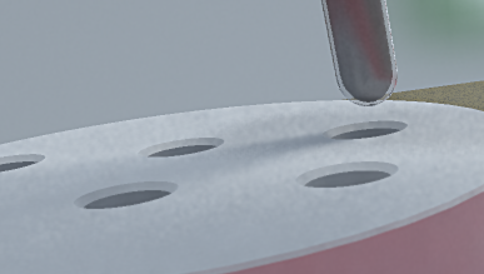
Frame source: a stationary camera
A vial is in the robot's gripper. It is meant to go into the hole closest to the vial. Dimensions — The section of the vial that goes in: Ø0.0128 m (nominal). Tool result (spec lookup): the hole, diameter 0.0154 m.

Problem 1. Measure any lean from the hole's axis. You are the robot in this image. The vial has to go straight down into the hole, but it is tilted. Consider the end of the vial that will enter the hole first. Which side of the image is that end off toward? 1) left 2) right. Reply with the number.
2

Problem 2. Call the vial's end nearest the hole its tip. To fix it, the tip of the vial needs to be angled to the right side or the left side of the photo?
It needs to be angled to the left side.

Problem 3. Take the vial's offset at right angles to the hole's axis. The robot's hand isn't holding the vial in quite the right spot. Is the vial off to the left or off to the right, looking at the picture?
It's off to the right.

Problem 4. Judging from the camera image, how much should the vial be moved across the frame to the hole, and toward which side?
2.1 mm toward the left

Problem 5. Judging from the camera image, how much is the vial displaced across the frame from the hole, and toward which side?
2.1 mm toward the right
